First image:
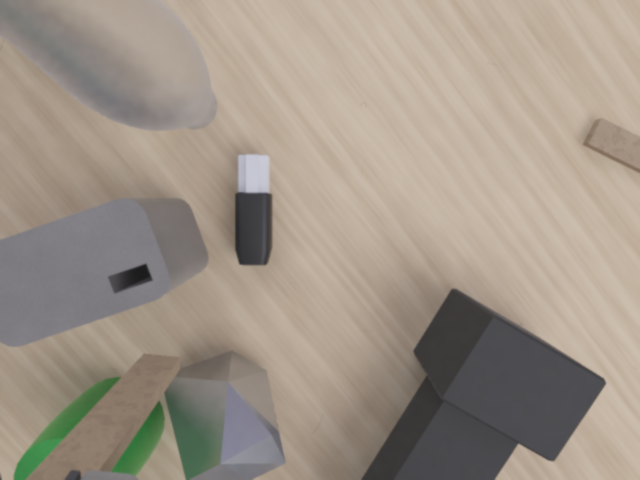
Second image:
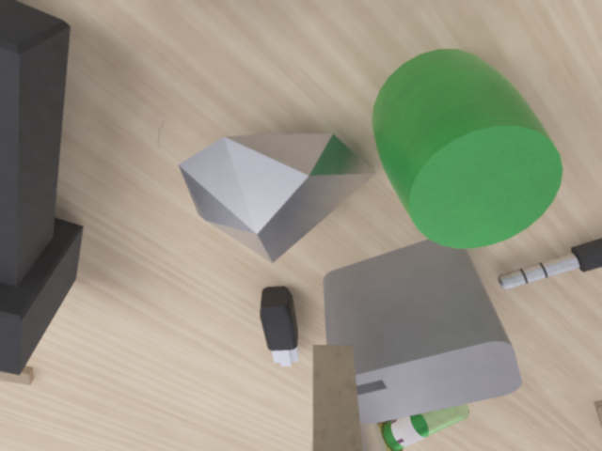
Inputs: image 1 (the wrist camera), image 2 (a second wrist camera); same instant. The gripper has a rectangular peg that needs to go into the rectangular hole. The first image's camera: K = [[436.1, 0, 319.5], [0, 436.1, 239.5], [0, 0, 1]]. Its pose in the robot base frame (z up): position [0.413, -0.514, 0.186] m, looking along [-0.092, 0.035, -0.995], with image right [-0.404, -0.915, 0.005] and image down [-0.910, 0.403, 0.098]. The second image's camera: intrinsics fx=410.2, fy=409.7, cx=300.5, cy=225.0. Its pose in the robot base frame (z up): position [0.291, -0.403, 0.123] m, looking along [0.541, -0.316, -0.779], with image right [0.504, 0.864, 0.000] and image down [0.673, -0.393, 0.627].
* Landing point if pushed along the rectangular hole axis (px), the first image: (164, 359)
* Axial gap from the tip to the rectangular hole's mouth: 1.7 mm
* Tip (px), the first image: (162, 361)
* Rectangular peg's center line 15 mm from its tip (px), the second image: (334, 395)
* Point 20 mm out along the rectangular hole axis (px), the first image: (98, 292)
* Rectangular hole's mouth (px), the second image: (366, 388)
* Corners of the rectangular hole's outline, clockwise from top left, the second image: (344, 388), (382, 379), (387, 388), (350, 396)
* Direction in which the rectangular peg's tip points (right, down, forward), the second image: [0.02, -0.59, 0.81]
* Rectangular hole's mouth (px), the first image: (130, 278)
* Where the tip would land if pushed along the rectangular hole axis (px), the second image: (331, 343)

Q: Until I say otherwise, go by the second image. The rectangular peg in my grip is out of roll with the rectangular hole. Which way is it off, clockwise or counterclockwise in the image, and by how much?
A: Clockwise, by 25°.

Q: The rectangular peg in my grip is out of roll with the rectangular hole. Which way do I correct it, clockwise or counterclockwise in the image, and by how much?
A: Counterclockwise, by 25°.
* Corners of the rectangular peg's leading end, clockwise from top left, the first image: (144, 353), (180, 356), (179, 369), (143, 365)

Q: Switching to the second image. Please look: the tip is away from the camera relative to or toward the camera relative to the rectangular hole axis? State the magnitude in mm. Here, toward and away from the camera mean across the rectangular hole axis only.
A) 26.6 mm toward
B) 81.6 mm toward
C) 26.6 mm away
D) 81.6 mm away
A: A

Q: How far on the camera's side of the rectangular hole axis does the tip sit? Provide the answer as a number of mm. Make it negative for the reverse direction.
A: 26.6

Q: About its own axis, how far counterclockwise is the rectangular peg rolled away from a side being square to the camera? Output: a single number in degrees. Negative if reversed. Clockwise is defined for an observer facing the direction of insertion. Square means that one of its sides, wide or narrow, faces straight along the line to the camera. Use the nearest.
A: -4
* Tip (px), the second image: (332, 348)
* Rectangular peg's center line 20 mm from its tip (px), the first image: (137, 391)

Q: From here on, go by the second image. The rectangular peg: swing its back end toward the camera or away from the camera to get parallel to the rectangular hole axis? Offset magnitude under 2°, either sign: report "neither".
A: Away

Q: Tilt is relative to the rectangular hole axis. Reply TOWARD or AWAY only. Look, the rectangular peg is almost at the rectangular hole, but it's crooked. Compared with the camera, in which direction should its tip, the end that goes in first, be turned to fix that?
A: TOWARD

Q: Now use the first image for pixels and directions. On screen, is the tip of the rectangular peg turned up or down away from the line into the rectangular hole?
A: up

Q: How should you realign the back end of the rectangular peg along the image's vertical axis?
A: Tilt it up

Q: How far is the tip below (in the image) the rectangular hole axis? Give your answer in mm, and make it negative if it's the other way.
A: 26.4
